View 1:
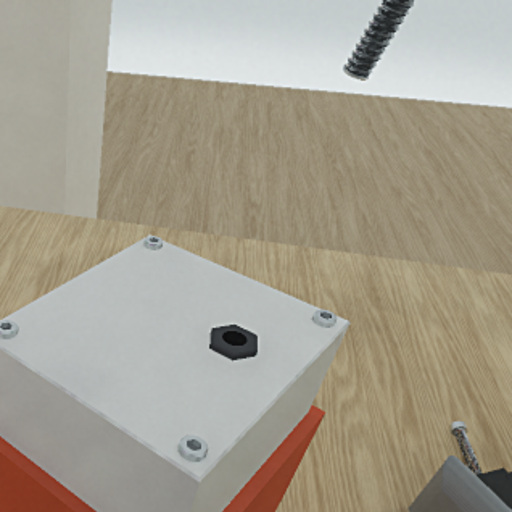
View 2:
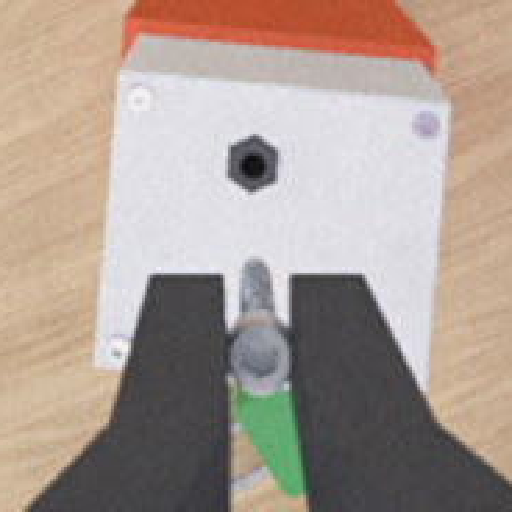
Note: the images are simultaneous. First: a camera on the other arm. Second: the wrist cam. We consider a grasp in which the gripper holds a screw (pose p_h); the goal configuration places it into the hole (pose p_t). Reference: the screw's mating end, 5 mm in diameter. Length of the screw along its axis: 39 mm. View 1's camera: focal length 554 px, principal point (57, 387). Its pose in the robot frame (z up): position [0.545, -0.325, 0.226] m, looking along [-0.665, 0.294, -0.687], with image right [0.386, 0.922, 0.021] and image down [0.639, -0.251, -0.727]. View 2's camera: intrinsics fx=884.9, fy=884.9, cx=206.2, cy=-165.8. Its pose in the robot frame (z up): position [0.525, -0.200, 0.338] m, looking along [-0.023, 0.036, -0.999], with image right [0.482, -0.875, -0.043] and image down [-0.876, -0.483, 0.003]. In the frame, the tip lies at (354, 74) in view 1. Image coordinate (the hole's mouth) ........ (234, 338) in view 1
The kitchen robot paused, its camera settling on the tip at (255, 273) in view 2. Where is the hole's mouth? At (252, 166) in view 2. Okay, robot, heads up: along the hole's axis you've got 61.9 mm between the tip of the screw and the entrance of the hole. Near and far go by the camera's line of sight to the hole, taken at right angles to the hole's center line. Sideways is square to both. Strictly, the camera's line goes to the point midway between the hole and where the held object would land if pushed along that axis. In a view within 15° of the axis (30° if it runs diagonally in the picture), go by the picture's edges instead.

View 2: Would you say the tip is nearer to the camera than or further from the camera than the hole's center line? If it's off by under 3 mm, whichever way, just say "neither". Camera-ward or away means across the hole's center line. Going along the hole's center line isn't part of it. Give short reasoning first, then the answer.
View 2: tip at (255, 273), hole at (252, 166)
View 1: tip at (354, 74), hole at (234, 338)
Let g be the gap along the axis, d the offset away from view 2's camera, and s the offset to the right in view 2
s ≈ -0.1 mm
In view 2 it looks 15.6 mm out along the axis: 0.35 g + 0.94 d = 15.6
In view 1 it looks 49.3 mm out along the axis: 0.81 g + 0.14 d - 0.57 s = 49.3
Solving: g = 61.9 mm, d = -6.5 mm
So: Nearer
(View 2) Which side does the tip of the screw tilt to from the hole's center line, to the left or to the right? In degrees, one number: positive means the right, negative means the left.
-1
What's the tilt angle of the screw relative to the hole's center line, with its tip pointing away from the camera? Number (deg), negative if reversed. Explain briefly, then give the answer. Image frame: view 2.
If it were straight, the screw would be seen about 27° from end-on
It's seen about 13° from end-on
Its tail end leans 27 - 13 = 14° nearer to the camera, so its tip points further from the camera
So: 14
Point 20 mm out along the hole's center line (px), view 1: (255, 270)
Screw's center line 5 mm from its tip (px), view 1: (373, 43)
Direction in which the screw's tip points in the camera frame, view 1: [-0.20, 0.60, 0.77]
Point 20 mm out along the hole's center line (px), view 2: (253, 203)
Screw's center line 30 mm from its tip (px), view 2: (258, 334)
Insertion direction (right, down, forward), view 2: [0.04, 0.00, 1.00]
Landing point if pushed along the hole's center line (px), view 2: (251, 136)
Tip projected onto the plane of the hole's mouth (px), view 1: (259, 348)
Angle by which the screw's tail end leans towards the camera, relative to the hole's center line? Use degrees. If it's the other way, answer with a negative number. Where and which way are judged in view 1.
4
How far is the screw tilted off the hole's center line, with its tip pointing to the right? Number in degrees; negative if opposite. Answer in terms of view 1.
-13
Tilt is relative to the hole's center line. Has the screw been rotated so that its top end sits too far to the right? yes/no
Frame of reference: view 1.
yes
